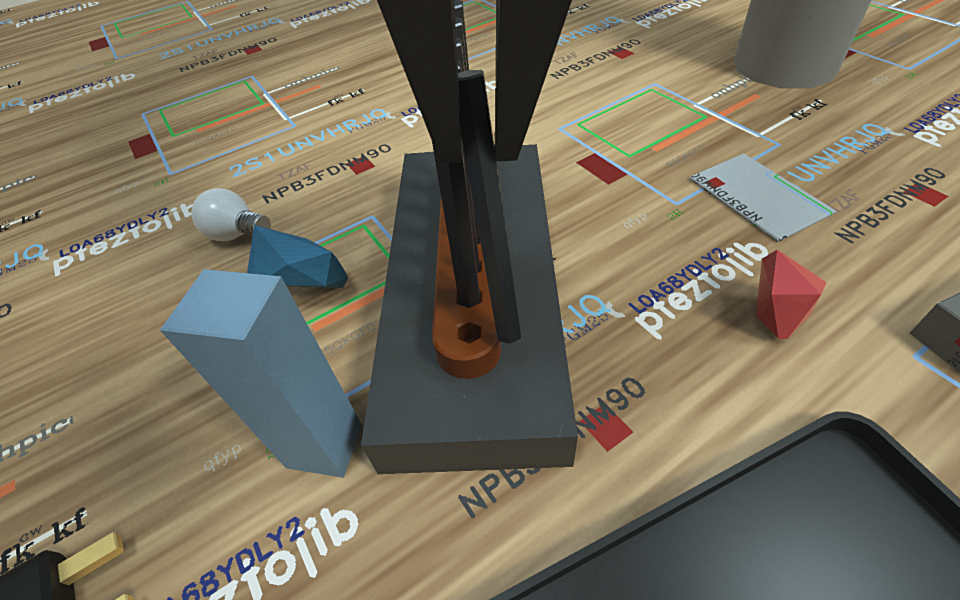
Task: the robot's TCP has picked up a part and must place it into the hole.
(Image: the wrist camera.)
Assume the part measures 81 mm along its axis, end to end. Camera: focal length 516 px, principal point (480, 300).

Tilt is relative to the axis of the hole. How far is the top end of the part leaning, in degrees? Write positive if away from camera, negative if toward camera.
+15°

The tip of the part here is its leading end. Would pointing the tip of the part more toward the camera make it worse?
Yes

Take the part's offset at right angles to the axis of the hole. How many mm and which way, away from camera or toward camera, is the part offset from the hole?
7.7 mm toward the camera.

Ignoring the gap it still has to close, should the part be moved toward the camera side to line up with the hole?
No

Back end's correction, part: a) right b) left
a

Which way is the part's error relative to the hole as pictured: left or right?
Right
